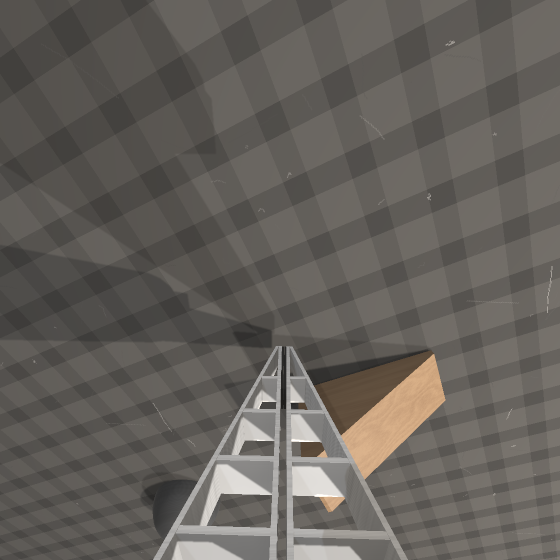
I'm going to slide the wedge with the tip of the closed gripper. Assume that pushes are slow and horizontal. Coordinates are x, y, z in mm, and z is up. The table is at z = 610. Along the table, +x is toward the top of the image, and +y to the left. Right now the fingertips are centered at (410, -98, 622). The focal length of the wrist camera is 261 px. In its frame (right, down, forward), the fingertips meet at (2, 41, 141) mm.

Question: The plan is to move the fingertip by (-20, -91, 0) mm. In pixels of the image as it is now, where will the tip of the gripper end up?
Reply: (446, 387)

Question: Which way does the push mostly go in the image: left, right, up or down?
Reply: right

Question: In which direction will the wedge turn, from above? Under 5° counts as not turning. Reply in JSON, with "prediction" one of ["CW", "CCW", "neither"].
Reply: {"prediction": "CW"}
